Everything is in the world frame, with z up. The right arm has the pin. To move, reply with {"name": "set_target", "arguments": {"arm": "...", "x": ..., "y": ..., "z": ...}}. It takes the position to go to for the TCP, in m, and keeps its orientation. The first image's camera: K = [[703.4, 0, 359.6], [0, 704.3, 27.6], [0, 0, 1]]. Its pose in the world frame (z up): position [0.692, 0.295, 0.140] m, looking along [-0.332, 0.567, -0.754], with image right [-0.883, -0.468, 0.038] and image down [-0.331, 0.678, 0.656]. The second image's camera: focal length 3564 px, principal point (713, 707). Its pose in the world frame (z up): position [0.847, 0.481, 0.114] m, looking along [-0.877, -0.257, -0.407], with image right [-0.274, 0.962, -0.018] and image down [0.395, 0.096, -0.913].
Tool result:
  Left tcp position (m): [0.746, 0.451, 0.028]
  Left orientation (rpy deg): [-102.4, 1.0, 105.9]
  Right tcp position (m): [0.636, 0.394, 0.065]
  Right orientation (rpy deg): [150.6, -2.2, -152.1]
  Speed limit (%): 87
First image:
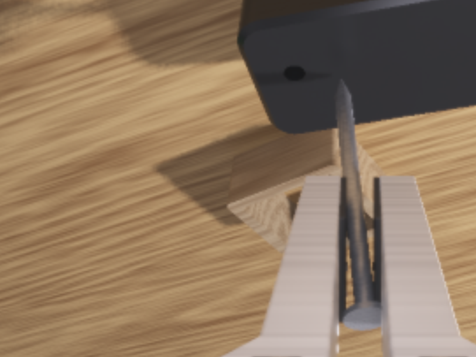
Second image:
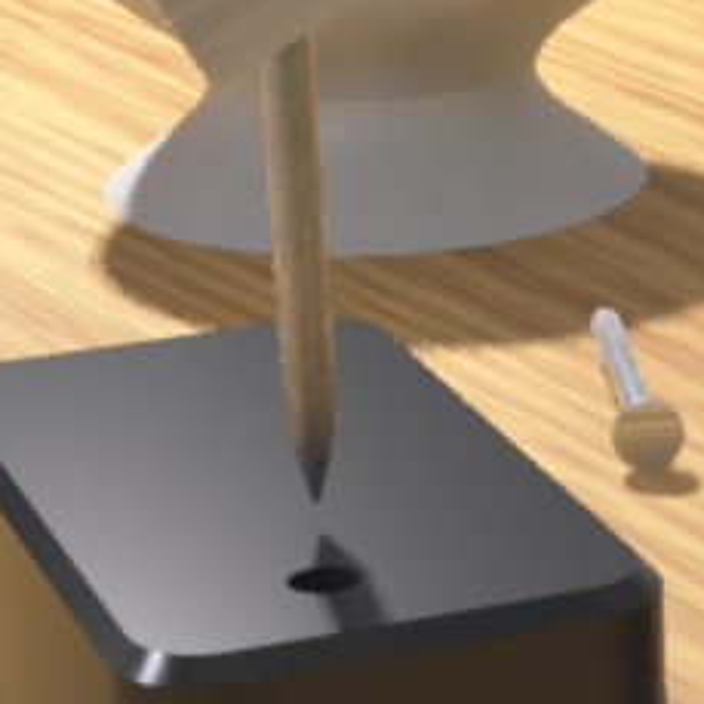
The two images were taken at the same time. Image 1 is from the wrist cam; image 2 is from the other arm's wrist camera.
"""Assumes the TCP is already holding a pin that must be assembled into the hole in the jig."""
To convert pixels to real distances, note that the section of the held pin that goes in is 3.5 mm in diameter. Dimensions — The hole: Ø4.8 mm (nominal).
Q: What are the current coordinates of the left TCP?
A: [0.746, 0.451, 0.028]

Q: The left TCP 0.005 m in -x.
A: {"name": "set_target", "arguments": {"arm": "left", "x": 0.741, "y": 0.451, "z": 0.028}}

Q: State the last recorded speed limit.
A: 87%
